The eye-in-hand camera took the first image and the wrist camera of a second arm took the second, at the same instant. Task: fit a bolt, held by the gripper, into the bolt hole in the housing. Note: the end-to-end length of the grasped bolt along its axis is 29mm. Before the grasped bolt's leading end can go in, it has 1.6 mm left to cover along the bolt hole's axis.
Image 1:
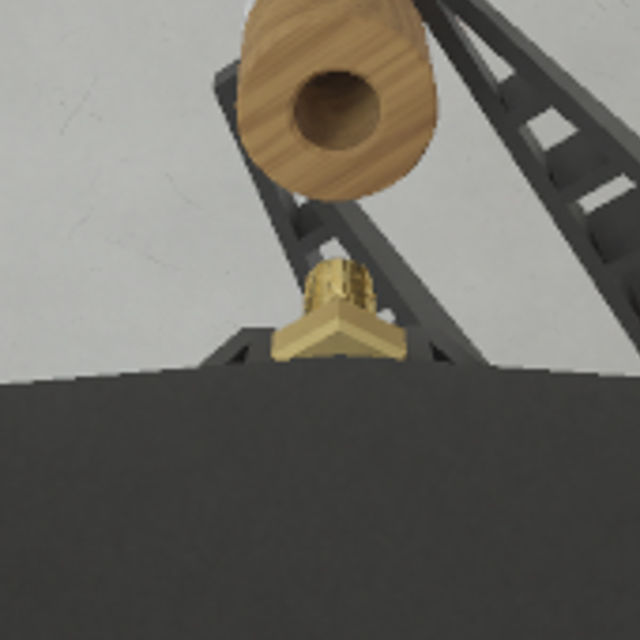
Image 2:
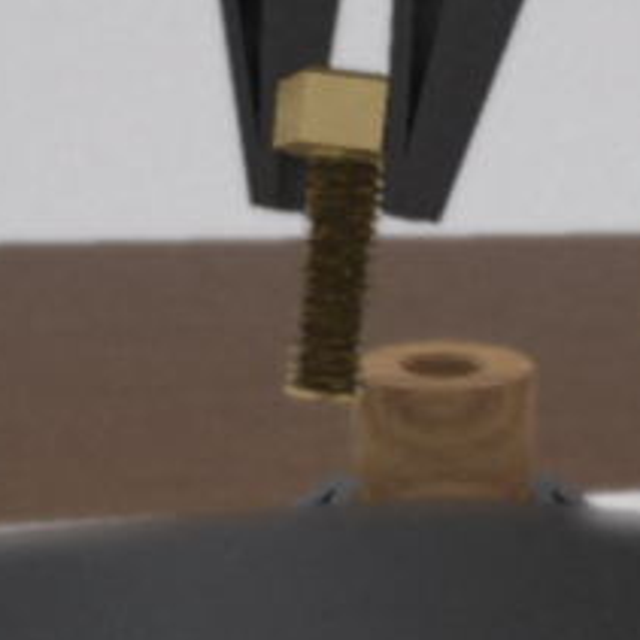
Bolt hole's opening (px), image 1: [337, 114]
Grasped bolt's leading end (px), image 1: [339, 289]
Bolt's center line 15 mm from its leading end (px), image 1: [339, 337]
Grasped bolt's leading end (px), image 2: [324, 396]
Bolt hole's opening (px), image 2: [442, 364]
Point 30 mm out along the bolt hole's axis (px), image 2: [442, 79]
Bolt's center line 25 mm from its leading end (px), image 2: [351, 130]
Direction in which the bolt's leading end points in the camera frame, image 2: [-0.12, 0.97, 0.19]
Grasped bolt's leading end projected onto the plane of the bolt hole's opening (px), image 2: [325, 411]
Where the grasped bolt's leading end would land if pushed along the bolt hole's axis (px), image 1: [338, 281]

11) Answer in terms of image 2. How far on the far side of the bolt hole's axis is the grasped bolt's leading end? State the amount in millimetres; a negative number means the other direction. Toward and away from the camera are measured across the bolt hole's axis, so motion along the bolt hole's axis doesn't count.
-16.6

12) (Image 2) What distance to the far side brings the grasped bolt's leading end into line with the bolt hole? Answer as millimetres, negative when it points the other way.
16.6

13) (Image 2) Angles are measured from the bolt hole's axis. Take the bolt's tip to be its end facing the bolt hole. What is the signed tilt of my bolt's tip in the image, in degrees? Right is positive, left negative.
-8°

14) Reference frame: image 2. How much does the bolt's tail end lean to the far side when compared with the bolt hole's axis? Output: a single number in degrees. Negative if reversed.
12
